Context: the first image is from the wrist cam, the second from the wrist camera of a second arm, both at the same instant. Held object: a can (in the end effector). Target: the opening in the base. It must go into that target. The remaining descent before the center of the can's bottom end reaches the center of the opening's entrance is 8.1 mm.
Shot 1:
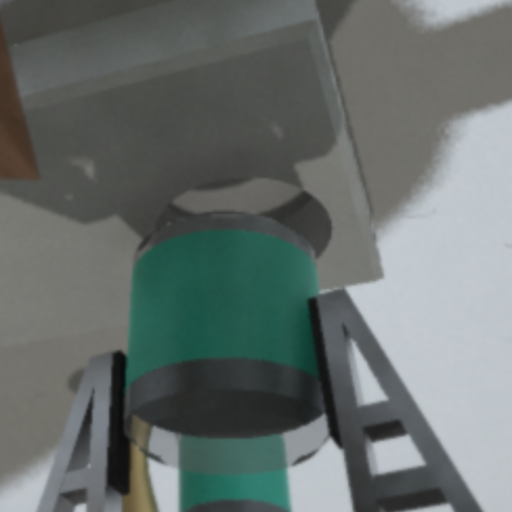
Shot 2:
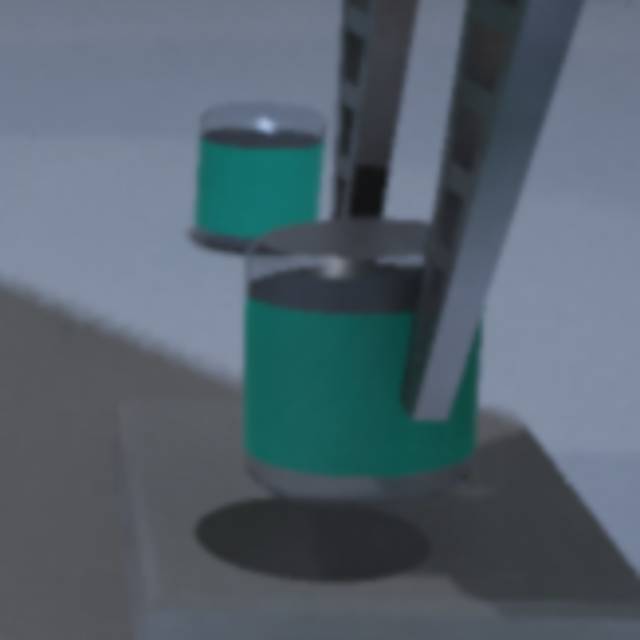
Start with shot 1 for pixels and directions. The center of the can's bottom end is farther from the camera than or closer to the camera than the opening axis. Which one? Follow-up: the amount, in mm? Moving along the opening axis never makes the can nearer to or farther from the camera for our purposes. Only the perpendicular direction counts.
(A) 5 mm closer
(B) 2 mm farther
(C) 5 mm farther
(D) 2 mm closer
A

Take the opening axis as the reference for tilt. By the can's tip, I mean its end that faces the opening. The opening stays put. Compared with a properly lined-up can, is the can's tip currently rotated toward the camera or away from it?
The tip is rotated 4° toward the camera.

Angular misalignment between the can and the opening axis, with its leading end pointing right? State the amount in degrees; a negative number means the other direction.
1

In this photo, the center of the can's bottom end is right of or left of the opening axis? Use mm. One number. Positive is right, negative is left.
-4

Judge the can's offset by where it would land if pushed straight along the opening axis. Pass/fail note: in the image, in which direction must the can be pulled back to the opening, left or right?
Right
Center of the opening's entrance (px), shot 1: (242, 235)
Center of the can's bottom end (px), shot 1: (223, 256)
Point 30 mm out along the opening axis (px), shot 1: (253, 385)
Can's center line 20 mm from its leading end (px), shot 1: (225, 363)
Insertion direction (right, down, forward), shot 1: [0.02, -0.73, 0.68]
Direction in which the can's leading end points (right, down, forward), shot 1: [0.04, -0.78, 0.63]
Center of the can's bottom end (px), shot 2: (357, 477)
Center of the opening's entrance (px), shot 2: (312, 537)
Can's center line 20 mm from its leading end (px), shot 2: (362, 334)
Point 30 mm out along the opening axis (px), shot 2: (332, 325)
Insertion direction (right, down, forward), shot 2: [-0.02, 0.90, 0.44]
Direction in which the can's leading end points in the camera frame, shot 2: [0.04, 0.91, 0.41]
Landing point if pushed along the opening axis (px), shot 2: (352, 532)
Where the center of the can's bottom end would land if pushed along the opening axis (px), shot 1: (221, 219)

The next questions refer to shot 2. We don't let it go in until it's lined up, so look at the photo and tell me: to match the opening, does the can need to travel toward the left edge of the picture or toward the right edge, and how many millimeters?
Toward the left edge, 5 mm

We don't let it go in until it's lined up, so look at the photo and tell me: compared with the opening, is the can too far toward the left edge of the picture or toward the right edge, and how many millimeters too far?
Toward the right edge, 5 mm
